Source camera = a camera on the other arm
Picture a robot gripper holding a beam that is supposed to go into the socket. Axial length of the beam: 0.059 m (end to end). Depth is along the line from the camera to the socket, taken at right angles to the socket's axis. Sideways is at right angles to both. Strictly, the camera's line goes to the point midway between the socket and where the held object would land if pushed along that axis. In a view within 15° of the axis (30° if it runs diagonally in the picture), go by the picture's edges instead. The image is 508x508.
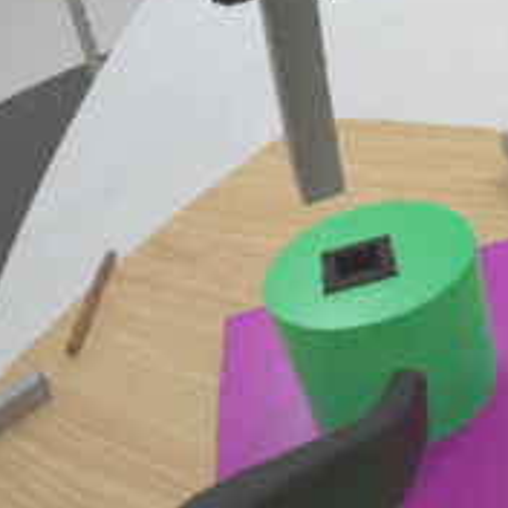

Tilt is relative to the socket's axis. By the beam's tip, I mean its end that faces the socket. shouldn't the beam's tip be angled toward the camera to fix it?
yes

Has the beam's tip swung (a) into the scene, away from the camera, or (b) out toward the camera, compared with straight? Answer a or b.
a

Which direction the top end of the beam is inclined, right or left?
It is inclined to the right.

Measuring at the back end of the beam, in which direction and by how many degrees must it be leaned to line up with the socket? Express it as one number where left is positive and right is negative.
+4°

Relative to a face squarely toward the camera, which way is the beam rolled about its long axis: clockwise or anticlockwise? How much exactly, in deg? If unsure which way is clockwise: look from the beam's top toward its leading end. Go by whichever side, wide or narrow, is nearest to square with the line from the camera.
Hard to tell from this view: somewhere between 7 degrees clockwise and 24 degrees anticlockwise. A closer look or another angle would help.

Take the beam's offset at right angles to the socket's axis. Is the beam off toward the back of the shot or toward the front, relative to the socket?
Toward the front

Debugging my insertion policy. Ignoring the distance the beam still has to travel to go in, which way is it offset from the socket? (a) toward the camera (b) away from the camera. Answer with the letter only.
a

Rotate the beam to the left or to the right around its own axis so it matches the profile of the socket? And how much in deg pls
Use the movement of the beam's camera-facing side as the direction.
Can't tell exactly from this view: probably between 34 degrees left and 3 degrees left. A closer look or another angle would help.
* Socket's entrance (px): [357, 260]
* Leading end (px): [319, 188]
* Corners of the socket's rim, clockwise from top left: [334, 255], [376, 243], [380, 266], [336, 278]
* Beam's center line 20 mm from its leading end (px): [305, 113]
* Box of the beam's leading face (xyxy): [293, 170, 346, 206]
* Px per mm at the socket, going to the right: 4.0
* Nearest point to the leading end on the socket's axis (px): [333, 176]
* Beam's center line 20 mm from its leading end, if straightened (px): [298, 109]
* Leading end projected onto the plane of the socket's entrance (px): [345, 273]
